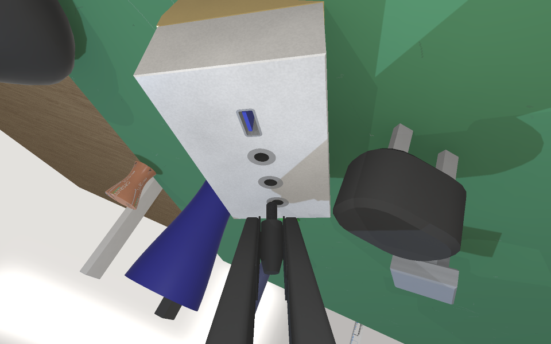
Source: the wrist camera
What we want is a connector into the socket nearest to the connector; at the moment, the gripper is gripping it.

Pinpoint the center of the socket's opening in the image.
(277, 202)

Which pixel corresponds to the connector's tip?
(271, 203)

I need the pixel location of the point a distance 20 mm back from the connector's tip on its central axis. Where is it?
(271, 241)

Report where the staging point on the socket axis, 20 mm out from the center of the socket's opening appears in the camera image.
(275, 240)

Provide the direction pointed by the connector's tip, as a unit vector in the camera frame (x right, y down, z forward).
[0.00, -0.84, 0.55]

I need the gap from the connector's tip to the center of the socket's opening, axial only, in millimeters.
0

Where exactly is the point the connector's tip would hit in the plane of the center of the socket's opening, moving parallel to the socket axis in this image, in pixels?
(271, 202)

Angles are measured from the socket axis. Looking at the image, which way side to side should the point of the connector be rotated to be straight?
Right

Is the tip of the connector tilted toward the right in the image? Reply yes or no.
no

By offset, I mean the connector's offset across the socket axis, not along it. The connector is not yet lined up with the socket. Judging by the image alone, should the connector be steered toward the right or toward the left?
Toward the right

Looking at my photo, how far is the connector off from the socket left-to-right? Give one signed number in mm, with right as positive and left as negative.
-3 mm

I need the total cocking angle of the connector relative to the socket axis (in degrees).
4
